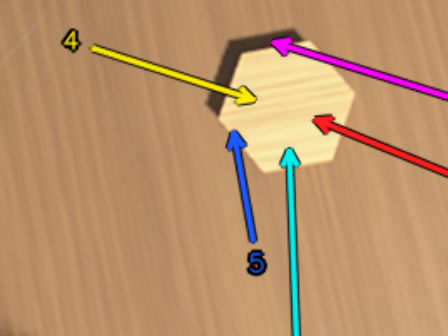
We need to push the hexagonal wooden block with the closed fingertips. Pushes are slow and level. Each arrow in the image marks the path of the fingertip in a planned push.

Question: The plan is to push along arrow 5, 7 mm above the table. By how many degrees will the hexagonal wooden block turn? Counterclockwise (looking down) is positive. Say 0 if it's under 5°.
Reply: -35
